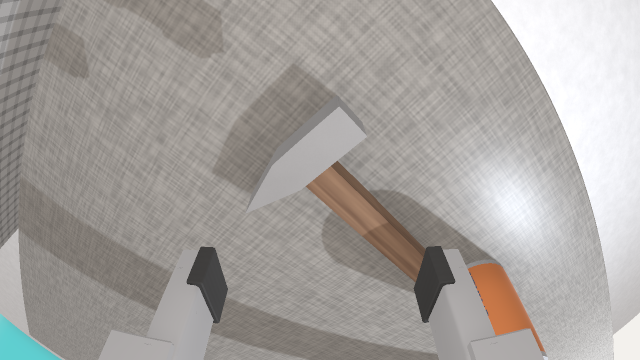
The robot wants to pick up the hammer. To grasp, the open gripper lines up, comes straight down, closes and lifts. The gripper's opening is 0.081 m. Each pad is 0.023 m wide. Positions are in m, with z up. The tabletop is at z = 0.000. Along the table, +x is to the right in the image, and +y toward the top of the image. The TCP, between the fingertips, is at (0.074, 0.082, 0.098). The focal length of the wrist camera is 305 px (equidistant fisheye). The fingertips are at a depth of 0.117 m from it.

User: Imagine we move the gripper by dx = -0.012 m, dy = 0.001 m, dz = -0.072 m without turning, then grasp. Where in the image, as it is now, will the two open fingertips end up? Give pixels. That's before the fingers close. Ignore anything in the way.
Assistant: (232, 178) and (368, 177)

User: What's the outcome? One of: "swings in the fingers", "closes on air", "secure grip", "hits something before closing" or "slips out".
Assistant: closes on air
